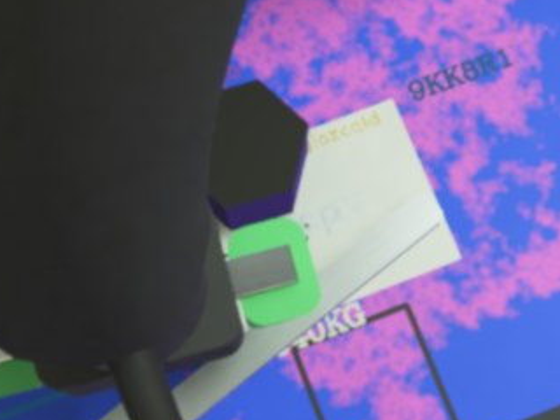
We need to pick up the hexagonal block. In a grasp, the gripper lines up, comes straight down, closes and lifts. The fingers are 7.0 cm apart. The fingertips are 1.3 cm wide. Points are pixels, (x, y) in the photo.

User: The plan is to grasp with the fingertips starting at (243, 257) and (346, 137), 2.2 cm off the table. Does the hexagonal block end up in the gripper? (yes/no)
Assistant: no
